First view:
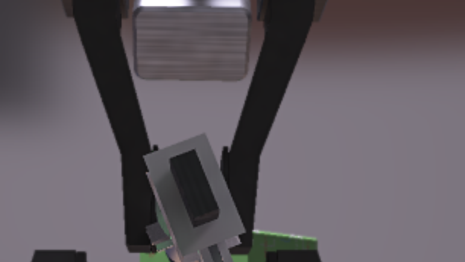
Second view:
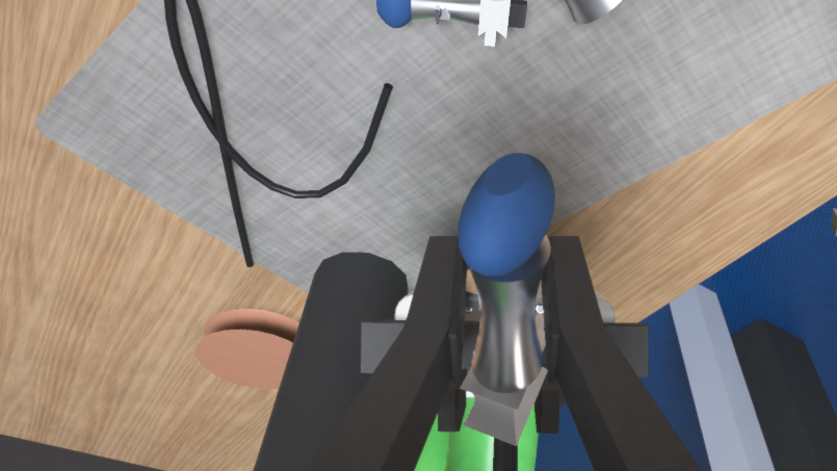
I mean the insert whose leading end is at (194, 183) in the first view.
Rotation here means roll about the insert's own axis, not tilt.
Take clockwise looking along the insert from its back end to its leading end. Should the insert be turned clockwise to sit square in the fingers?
no
